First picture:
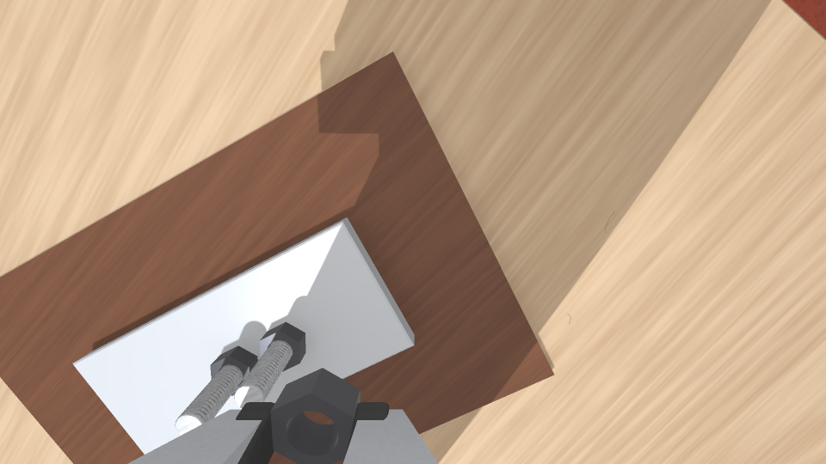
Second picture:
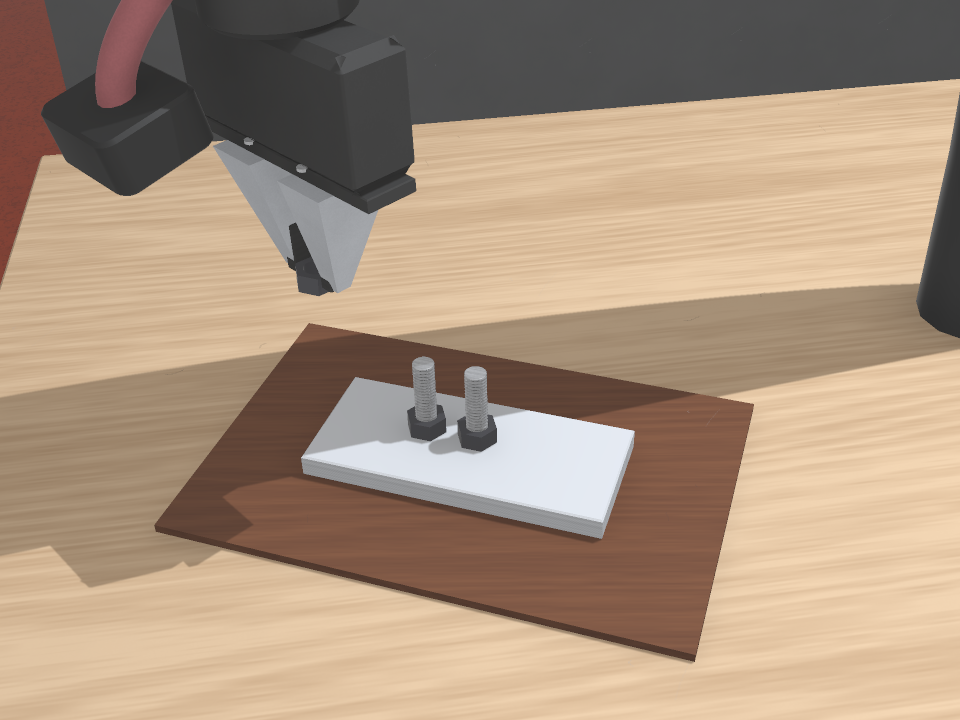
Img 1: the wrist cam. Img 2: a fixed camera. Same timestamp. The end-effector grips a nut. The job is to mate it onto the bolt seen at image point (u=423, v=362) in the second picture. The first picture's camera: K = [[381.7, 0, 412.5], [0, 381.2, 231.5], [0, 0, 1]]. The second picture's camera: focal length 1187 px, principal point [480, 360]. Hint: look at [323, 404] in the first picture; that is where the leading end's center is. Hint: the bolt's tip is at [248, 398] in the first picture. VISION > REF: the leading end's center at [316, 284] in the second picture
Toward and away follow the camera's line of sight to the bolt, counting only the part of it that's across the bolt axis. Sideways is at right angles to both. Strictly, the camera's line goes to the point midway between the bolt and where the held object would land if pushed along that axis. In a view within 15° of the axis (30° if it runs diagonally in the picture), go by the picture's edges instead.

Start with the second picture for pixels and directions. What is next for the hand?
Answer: Tilt the nut's rear end 2.1 deg to the left, pivoting on its leading end. Shift the nut 41.8 mm to the right and 12.6 mm toward the viewer. Then push it straight on.
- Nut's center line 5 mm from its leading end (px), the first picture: [317, 420]
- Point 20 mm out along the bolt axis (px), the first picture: [217, 445]
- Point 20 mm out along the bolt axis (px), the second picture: [420, 325]
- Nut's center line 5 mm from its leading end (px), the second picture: [316, 274]
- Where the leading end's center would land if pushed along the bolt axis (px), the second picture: [325, 354]
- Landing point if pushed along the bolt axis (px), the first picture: [352, 326]

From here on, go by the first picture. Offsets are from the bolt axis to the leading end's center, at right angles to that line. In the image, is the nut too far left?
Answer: No

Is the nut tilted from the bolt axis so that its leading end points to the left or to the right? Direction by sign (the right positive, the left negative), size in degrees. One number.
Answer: 0.8
